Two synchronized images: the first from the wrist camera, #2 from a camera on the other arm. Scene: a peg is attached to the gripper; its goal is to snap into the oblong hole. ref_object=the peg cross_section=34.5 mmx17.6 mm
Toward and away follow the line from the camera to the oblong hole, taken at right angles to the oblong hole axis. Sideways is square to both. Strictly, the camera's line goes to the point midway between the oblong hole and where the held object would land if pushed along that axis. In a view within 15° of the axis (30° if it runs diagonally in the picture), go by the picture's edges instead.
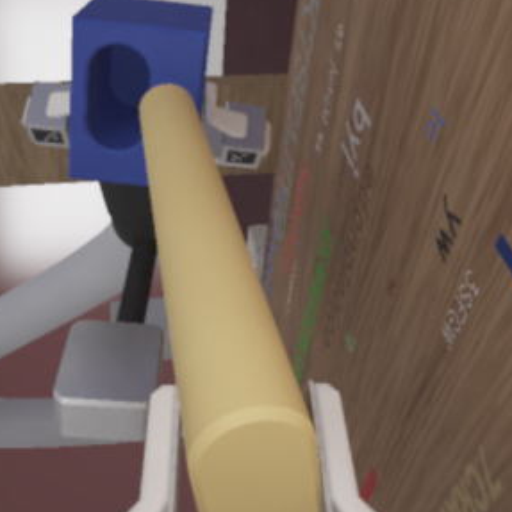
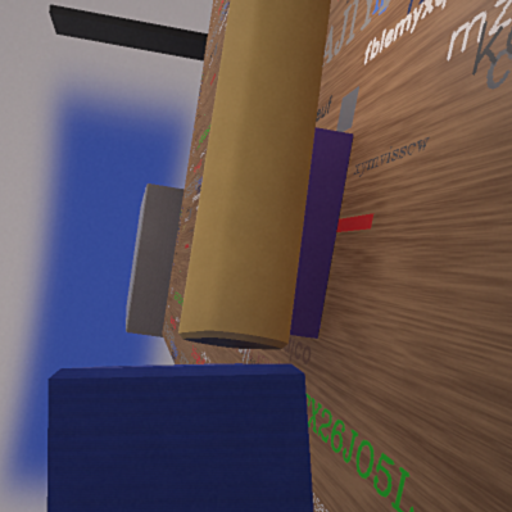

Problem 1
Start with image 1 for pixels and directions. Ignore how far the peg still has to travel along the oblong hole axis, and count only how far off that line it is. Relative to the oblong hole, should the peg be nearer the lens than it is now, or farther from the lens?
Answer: Nearer
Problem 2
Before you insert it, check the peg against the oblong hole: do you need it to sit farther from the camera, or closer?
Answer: Closer
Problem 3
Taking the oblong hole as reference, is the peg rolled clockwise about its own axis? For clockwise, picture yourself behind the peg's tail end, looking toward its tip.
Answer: No
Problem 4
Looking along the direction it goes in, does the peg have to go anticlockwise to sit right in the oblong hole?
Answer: No
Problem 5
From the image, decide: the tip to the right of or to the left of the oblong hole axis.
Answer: Right
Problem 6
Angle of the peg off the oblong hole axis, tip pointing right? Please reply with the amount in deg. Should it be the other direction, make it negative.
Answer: -10.2
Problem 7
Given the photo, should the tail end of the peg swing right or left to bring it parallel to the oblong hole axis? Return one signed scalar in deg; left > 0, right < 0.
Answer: 10.2
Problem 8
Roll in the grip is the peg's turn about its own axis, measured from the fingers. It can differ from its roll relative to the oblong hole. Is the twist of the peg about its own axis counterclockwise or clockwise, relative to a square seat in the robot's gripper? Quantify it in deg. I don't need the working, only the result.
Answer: 7.2° counterclockwise
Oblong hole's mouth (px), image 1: (117, 100)
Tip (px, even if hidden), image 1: (171, 132)
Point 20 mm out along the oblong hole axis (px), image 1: (106, 123)
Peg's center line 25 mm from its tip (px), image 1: (179, 167)
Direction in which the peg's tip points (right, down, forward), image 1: [-0.17, -0.41, 0.89]
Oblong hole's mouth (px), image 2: (145, 365)
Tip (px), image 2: (227, 343)
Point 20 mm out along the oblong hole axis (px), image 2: (144, 284)
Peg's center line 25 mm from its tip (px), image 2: (242, 237)
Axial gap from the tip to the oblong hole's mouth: 4.6 mm
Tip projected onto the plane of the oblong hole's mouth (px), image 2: (228, 364)
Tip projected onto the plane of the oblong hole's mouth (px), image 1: (172, 127)
